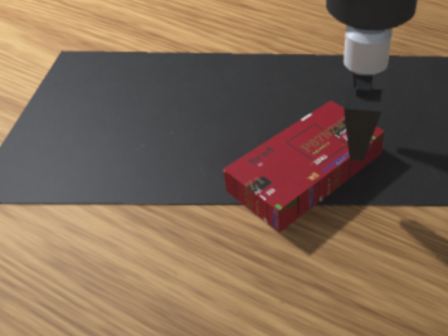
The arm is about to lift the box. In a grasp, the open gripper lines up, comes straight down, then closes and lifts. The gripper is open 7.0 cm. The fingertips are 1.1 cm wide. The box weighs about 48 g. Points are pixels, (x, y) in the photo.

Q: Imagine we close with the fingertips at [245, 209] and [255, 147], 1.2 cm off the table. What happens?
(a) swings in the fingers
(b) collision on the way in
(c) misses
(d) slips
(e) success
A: d
